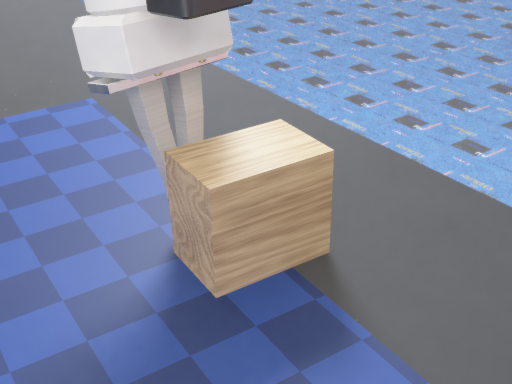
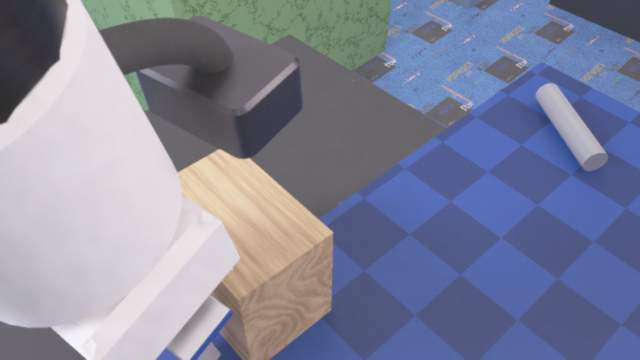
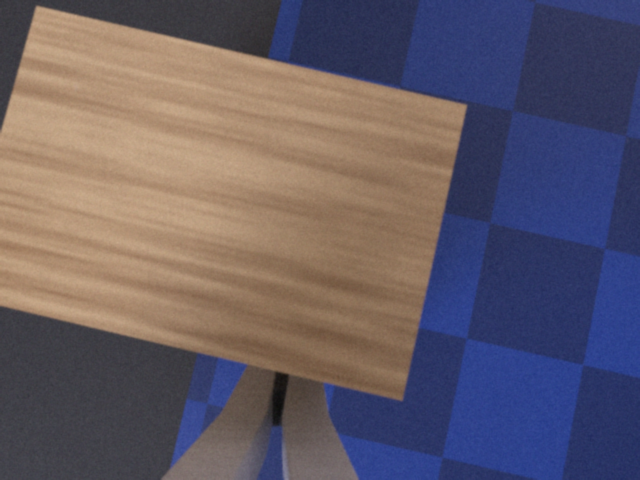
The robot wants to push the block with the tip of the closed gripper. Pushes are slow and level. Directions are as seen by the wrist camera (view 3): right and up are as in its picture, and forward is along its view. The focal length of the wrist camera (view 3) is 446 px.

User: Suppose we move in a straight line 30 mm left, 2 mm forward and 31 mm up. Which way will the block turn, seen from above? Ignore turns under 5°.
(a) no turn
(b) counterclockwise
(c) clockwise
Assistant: c

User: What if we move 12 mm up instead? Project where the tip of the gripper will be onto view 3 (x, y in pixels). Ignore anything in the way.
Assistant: (283, 344)
